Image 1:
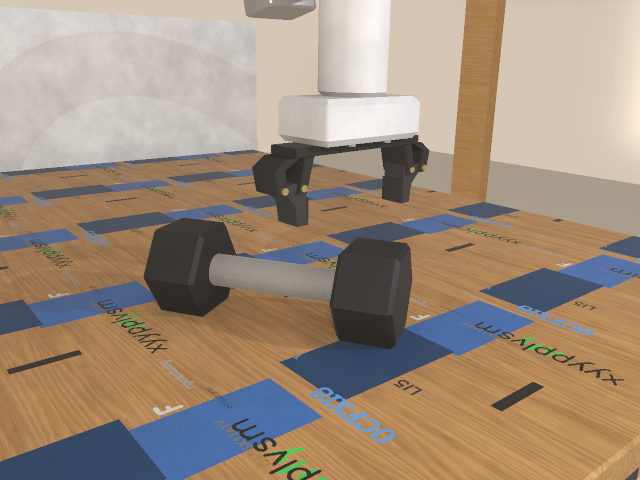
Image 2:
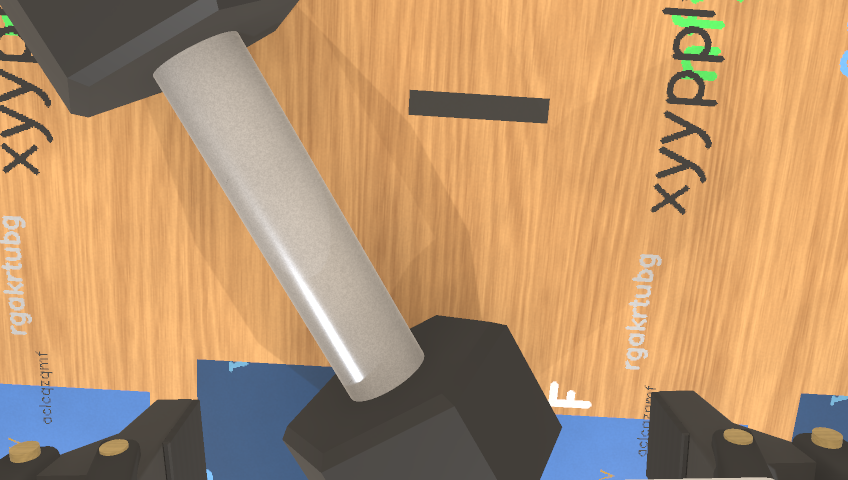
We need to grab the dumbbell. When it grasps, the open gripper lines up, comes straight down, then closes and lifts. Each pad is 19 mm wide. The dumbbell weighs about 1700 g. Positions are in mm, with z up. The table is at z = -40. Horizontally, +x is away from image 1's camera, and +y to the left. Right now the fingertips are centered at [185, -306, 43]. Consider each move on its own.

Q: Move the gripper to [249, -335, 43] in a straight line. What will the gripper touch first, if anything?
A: Nothing

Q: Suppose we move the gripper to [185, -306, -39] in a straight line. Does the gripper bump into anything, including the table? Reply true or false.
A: true

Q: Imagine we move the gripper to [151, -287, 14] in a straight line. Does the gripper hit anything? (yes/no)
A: yes
